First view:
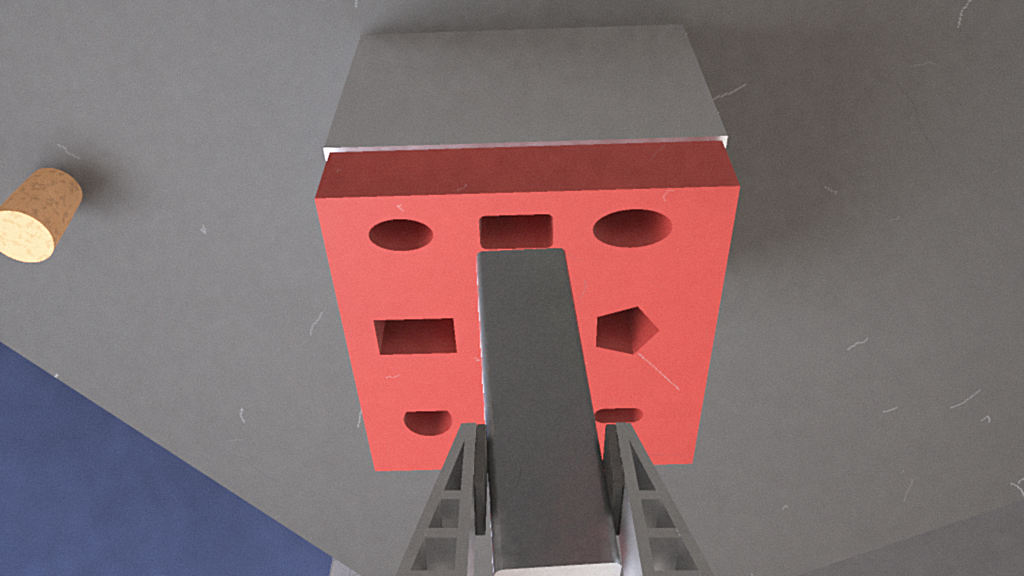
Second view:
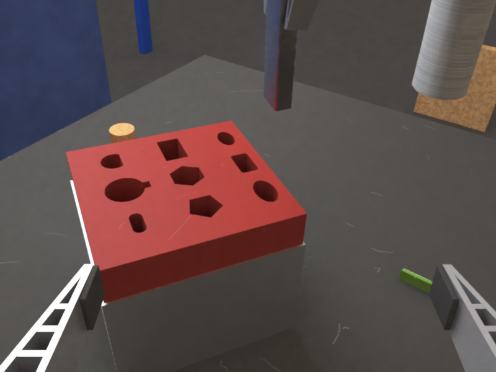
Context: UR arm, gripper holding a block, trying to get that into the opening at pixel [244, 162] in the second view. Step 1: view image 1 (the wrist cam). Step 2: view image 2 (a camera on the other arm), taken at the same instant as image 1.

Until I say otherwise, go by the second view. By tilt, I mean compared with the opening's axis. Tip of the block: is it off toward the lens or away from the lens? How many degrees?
Away from the lens, 4°
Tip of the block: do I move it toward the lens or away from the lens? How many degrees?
Toward the lens, 4°
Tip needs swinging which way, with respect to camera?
Toward the camera.
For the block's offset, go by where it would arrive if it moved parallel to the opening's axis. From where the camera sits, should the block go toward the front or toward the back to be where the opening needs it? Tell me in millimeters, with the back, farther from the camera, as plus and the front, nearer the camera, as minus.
-7.9 mm
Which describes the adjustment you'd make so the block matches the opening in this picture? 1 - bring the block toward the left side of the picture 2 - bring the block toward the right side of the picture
1
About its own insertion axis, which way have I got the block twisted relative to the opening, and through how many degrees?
Clockwise, through 2 degrees.
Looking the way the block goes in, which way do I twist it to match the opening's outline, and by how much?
Counterclockwise, 2°
